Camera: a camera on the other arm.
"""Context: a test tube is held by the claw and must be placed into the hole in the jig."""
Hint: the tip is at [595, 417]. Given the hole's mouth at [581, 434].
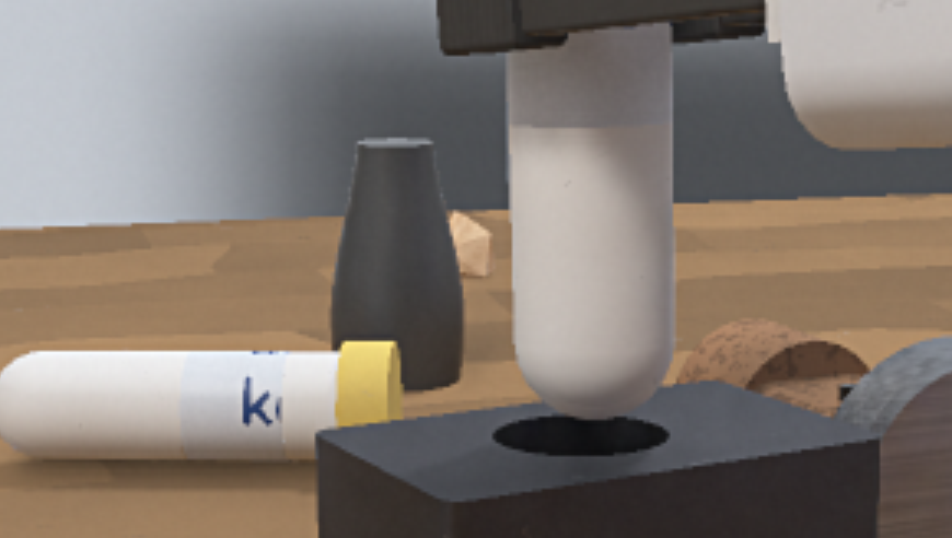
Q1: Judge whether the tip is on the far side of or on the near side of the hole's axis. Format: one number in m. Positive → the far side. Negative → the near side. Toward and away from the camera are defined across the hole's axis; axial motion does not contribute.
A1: -0.0037
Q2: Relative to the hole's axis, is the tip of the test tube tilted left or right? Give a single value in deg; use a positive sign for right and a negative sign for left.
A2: +1
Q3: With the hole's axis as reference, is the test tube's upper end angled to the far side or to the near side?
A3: Far side
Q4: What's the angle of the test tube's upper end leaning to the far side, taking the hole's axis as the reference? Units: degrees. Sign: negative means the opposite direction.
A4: +2
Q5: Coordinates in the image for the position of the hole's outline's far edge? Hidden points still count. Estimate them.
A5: [581, 414]
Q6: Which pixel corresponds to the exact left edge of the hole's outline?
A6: [492, 434]
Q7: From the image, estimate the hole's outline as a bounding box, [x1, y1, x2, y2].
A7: [492, 414, 669, 456]
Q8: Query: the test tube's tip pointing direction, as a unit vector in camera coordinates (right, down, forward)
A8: [0.02, 0.99, 0.16]
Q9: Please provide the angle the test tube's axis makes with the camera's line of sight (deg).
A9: 79
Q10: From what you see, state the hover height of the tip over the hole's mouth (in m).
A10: 0.0033
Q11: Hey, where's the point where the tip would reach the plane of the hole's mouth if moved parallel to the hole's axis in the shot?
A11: [595, 441]
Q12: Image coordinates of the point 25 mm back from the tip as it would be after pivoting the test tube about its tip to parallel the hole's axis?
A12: [596, 233]
